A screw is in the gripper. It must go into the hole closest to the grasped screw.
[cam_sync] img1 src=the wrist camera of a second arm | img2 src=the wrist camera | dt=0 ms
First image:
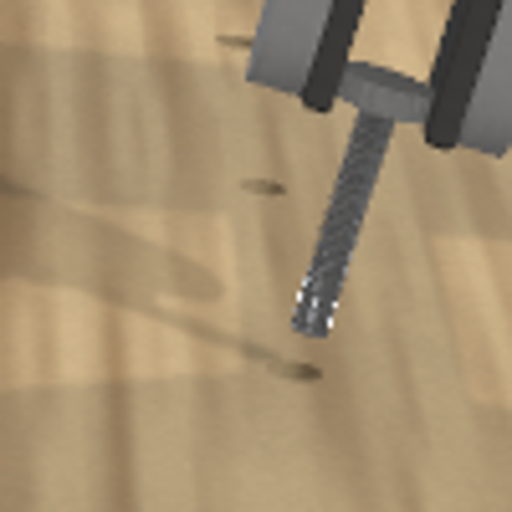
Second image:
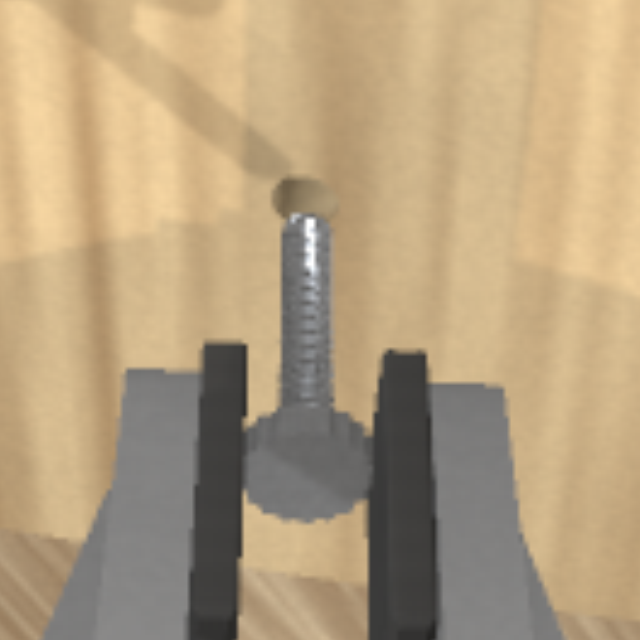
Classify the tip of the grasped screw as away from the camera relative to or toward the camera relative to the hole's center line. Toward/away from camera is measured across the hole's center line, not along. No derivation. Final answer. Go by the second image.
Toward

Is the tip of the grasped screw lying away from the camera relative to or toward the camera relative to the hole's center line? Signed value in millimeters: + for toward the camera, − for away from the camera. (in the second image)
1

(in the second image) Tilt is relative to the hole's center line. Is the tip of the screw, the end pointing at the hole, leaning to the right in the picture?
No

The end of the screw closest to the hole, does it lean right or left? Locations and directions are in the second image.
It leans left.

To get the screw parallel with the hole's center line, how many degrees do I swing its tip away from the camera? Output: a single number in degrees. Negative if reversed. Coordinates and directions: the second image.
-5

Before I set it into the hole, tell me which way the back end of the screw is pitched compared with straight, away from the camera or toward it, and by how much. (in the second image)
Toward the camera by 5°
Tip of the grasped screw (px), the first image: (308, 331)
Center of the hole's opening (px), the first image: (294, 371)
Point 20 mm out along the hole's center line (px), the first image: (329, 110)
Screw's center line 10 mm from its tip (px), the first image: (348, 204)
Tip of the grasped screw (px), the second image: (306, 230)
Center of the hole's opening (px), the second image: (304, 201)
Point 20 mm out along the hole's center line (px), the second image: (238, 452)
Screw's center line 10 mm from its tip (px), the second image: (306, 349)
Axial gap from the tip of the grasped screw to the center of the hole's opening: 3 mm
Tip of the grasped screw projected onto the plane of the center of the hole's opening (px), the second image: (315, 196)
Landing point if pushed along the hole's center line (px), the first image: (303, 369)

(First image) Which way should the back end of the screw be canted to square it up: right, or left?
It should be canted left.

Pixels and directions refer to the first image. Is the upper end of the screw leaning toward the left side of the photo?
No
